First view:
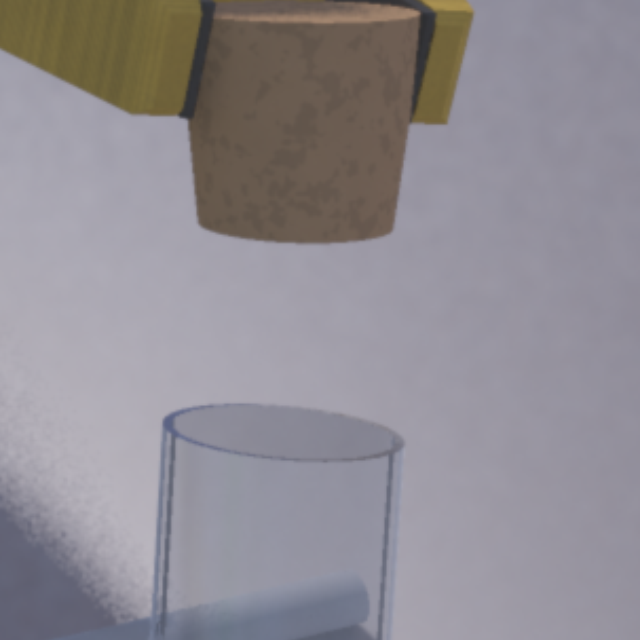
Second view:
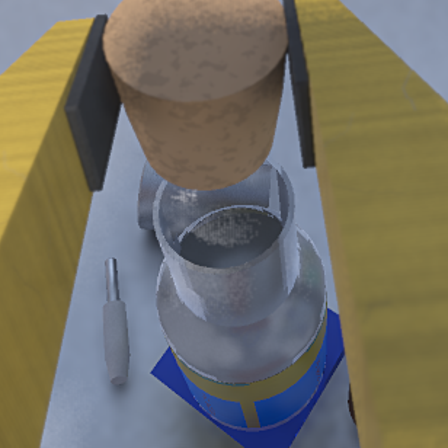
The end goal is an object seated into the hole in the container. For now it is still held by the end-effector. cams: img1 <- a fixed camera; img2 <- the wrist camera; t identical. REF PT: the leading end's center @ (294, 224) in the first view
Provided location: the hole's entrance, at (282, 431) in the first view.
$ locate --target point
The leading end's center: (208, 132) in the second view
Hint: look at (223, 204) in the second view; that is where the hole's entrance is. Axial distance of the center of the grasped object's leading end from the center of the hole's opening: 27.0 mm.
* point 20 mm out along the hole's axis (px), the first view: (291, 278)
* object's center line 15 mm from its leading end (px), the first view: (297, 108)
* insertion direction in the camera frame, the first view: [-0.04, 0.99, 0.09]
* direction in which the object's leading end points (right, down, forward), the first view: [0.00, 0.99, 0.14]
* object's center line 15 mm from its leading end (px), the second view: (202, 80)
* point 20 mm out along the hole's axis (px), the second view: (212, 153)
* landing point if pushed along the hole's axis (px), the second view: (223, 204)
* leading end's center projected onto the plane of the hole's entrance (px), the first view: (282, 431)
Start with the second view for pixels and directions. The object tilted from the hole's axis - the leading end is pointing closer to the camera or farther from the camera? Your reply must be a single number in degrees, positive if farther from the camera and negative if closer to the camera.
-1
